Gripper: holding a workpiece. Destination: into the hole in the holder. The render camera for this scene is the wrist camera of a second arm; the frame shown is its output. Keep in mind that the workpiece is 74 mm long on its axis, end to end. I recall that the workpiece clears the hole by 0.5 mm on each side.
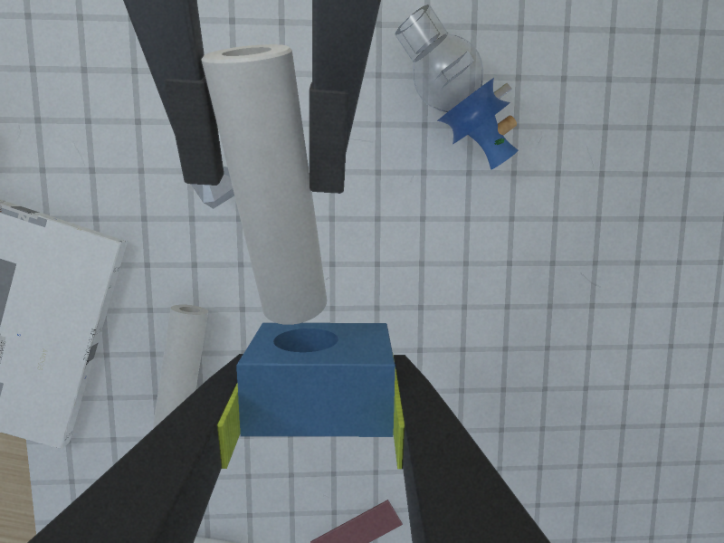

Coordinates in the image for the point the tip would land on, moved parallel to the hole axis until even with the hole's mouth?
x=295, y=344
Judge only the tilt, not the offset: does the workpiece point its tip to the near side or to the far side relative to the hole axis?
Far side
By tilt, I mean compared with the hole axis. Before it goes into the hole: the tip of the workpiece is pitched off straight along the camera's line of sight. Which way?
Away from the lens
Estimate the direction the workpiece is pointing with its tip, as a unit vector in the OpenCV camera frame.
[0.07, 0.83, 0.56]
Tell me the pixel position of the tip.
x=294, y=303
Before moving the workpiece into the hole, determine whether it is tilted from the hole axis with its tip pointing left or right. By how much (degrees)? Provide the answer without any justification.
7° right
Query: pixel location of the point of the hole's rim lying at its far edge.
x=305, y=328
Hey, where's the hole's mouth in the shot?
x=306, y=339
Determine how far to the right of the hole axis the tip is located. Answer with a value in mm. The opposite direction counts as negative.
-3.4
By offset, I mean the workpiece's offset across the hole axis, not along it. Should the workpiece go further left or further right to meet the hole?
right
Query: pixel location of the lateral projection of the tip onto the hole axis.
x=305, y=299
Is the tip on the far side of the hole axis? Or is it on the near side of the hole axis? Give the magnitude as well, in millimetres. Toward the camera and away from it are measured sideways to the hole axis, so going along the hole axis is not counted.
3.8 mm to the near side
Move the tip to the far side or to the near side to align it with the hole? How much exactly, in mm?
3.8 mm to the far side
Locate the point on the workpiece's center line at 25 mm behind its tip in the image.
x=282, y=235
